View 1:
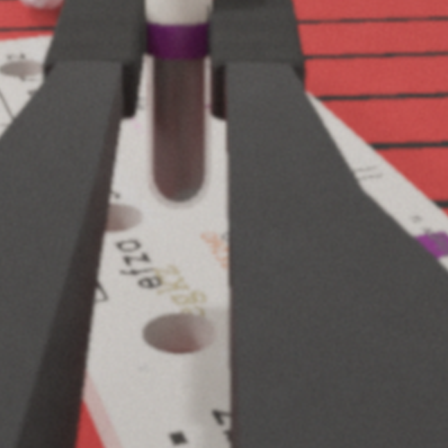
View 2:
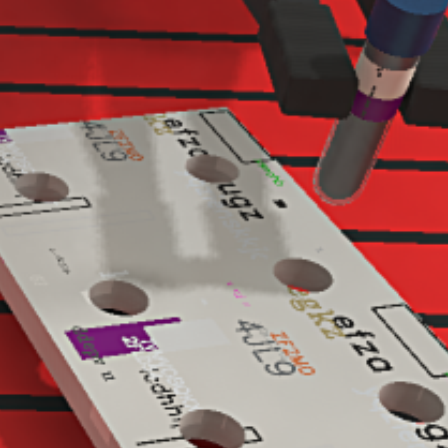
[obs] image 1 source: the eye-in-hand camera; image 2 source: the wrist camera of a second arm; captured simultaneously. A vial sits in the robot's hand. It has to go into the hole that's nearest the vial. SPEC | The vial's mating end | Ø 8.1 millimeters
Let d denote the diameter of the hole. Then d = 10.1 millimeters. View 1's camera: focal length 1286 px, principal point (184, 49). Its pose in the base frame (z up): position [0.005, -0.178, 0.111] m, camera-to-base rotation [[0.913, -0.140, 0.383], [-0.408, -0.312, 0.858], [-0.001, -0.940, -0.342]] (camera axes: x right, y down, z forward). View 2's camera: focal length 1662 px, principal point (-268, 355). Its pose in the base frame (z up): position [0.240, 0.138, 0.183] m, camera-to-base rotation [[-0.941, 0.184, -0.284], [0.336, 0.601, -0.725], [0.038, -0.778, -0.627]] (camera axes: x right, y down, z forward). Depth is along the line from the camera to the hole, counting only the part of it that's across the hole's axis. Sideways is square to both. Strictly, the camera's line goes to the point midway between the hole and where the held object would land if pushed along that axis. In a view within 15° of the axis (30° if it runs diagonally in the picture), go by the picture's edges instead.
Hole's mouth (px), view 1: (179, 332)
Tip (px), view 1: (179, 207)
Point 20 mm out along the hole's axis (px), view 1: (179, 195)
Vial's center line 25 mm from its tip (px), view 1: (178, 14)
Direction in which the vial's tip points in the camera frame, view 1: [0.00, 0.99, 0.17]
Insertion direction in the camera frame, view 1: [0.00, 0.94, 0.34]
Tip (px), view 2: (332, 197)
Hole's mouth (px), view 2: (302, 275)
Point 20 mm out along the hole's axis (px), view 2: (333, 176)
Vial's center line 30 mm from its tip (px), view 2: (391, 53)
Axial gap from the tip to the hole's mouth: 17 mm
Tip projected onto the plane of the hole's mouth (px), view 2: (305, 282)
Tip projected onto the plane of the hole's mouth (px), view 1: (179, 324)
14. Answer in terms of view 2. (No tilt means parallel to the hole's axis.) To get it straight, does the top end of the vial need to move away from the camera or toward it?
Away
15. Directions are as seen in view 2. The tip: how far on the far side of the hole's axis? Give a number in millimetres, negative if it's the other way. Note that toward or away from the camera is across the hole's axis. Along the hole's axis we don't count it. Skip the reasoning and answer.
-2
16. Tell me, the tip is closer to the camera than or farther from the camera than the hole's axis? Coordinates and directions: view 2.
Closer
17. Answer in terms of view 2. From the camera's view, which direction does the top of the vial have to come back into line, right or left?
Left
